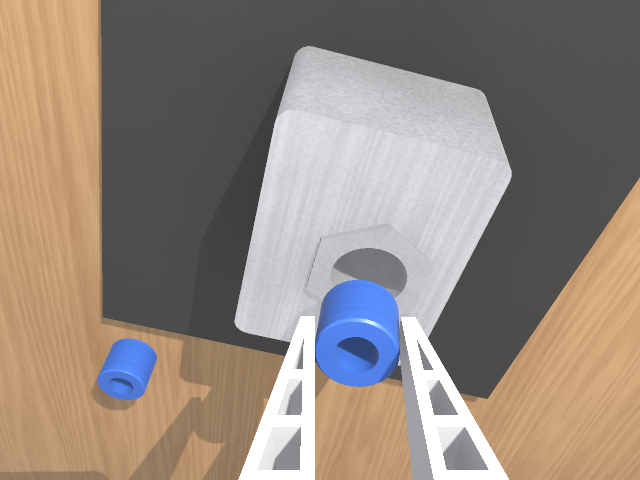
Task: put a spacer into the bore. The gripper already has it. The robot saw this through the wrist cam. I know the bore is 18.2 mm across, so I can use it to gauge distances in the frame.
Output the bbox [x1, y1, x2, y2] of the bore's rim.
[330, 248, 407, 305]
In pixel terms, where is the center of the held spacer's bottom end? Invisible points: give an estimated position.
(359,313)
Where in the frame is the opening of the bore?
(368,277)
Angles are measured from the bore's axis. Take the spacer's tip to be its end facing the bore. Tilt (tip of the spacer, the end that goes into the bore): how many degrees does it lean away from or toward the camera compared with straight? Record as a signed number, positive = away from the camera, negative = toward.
11°
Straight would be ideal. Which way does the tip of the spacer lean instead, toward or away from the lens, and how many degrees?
Away from the lens, 11°
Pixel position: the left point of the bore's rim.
(330,276)
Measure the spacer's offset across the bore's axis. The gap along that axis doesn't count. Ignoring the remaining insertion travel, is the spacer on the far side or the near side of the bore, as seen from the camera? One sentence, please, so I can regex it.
It is on the far side.
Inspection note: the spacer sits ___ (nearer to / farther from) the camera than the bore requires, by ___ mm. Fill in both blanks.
Farther from, 3 mm
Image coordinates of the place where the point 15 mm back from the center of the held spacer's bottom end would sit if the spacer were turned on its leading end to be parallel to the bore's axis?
(357,364)
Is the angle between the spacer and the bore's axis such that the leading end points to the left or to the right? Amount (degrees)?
Right, 1°
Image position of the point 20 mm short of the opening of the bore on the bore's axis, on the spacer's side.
(367,341)
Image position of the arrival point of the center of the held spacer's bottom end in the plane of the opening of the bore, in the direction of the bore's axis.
(360,286)
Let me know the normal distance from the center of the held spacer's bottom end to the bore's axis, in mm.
3 mm
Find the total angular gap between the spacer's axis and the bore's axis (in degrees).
11°
